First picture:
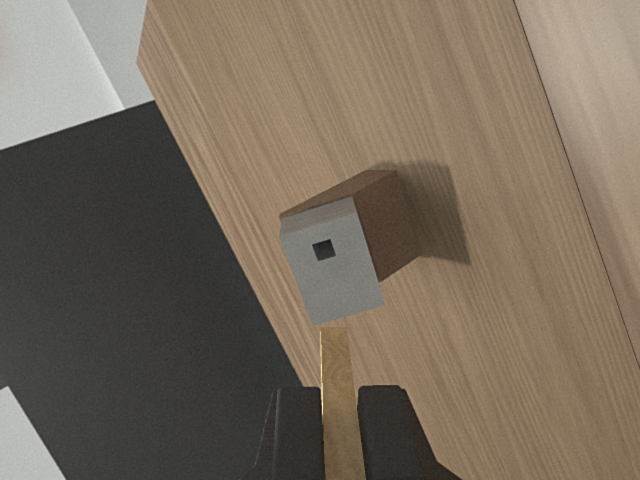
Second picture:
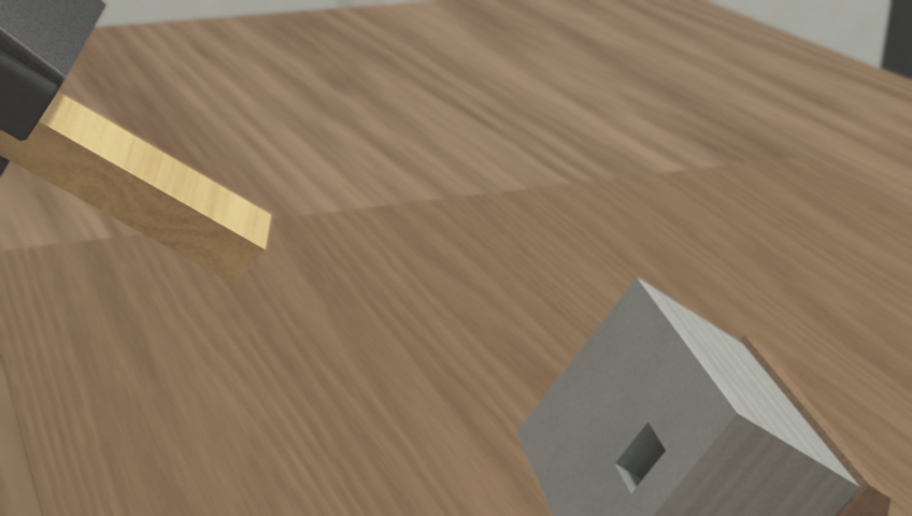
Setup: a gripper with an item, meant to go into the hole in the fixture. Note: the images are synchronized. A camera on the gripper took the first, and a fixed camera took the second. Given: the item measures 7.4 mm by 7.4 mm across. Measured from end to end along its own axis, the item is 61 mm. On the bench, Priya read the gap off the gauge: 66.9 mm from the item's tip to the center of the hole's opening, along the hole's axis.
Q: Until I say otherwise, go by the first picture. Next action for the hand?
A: Twist the item 18° counterclockwise, as seen from its rear end. Move the item 1.3 mm left. Then guide it straight in.
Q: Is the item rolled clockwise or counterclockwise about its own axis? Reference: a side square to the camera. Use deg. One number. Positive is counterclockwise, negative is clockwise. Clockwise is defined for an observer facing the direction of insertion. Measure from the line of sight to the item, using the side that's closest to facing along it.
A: -5
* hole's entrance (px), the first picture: [324, 250]
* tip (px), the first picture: [333, 338]
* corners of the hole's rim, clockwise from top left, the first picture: [311, 244], [330, 238], [336, 255], [317, 261]
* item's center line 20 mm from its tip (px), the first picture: [336, 384]
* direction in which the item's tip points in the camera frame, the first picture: [-0.01, -0.36, 0.93]
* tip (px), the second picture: [253, 249]
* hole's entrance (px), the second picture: [639, 457]
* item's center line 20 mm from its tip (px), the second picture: [118, 173]
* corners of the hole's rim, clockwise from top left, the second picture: [648, 421], [666, 450], [631, 493], [614, 463]
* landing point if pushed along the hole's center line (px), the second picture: [634, 464]
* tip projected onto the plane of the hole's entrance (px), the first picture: [327, 249]
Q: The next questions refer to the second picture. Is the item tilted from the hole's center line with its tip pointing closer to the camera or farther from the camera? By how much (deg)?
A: 0°
